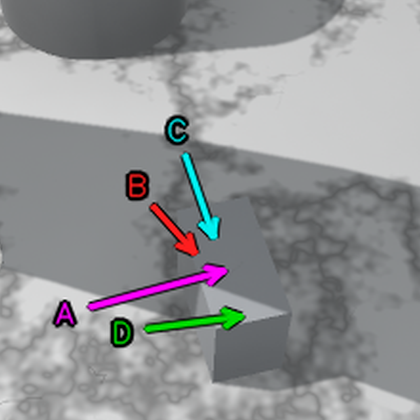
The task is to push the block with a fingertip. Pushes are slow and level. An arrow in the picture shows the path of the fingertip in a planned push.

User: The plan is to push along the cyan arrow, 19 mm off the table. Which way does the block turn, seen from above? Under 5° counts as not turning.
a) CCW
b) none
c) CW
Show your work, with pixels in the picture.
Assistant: The push goes from (185, 155) to (213, 236).
In the picture, it goes mostly down.
The center of mass is at (230, 290). Projected to the push's height, it's at (230, 283).
The push's line passes through the center of mass.
Pushing down, through the center of mass, slides it with almost no turn.
Answer: b
